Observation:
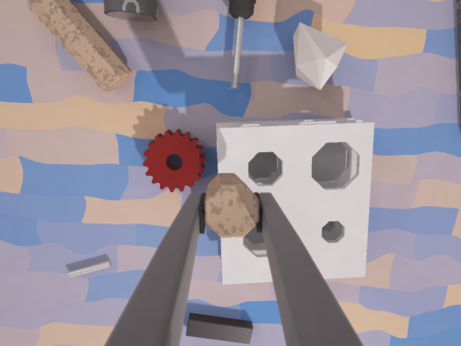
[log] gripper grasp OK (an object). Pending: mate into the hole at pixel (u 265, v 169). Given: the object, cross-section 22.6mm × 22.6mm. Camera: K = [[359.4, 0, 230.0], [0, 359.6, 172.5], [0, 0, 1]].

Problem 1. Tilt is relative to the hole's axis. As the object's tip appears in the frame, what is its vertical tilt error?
Tip tilted down

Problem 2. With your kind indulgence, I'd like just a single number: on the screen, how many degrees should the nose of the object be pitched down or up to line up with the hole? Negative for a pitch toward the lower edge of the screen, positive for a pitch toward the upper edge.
+9°

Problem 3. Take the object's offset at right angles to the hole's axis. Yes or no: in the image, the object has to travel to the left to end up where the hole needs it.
No

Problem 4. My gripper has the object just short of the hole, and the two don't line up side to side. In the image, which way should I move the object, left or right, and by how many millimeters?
Right, 26.1 mm

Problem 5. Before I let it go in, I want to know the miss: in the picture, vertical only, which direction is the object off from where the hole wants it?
Down

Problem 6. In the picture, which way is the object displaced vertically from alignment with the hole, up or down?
Down

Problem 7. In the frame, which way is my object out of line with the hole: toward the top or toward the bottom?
bottom
